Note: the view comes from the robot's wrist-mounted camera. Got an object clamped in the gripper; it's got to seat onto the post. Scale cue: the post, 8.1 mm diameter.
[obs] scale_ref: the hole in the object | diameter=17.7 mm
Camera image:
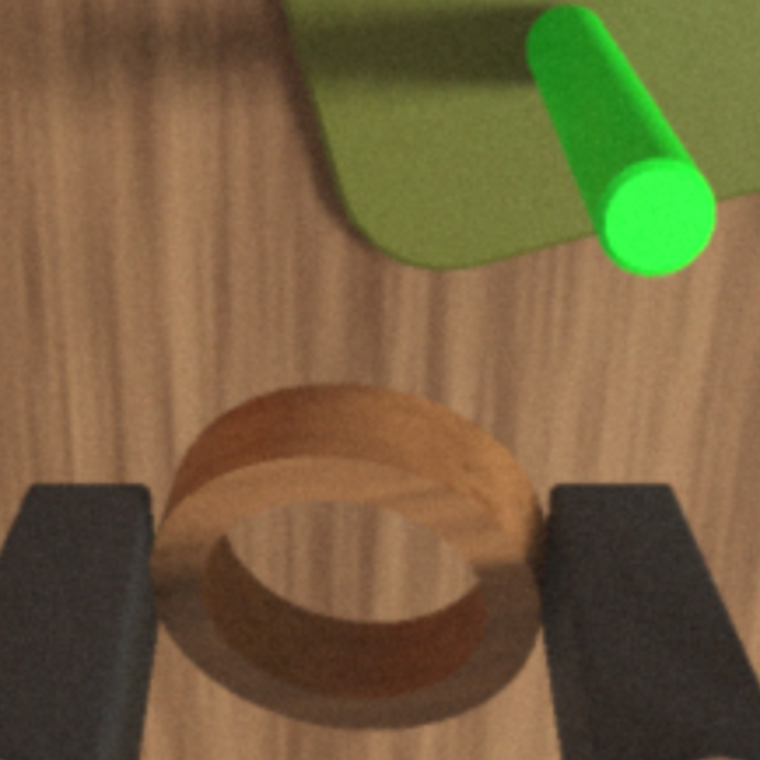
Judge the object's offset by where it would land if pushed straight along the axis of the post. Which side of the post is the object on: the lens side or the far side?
the far side

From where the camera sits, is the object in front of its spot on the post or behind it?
behind

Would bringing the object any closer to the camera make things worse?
No

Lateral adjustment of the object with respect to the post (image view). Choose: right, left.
Right

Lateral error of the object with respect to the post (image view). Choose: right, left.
Left

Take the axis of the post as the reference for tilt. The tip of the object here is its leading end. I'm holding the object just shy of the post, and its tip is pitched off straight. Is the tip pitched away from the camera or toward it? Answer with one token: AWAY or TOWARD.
TOWARD

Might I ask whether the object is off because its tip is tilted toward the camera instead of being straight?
Yes

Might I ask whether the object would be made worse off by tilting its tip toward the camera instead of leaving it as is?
Yes

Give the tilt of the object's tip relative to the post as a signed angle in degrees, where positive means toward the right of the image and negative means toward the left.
+10.8°
